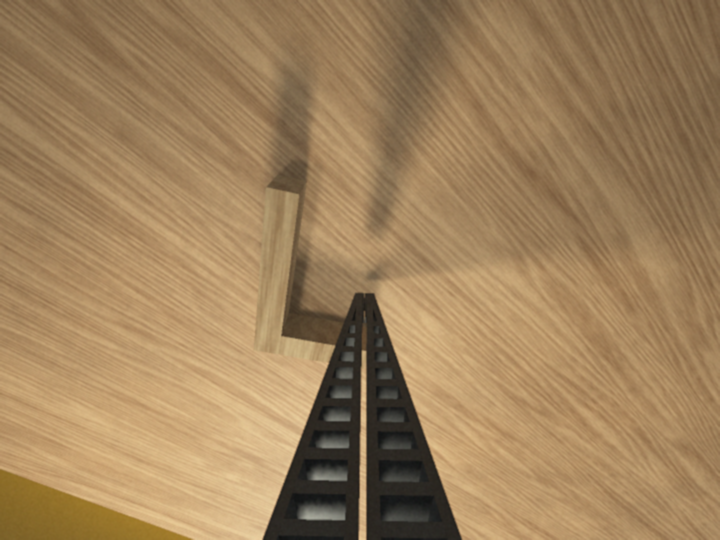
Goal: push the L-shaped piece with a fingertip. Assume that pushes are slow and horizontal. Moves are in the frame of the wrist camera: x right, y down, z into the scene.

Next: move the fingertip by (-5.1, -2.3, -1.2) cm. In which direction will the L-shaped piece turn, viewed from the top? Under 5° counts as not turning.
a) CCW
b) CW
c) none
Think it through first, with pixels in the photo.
The push goes from (364, 295) to (262, 252).
In the photo, it goes mostly left.
The center of mass is at (295, 298). Projected to the push's height, it's at (294, 302).
The push's line passes above the center of mass.
Pushing left, above the center of mass, turns it counterclockwise.
Answer: a
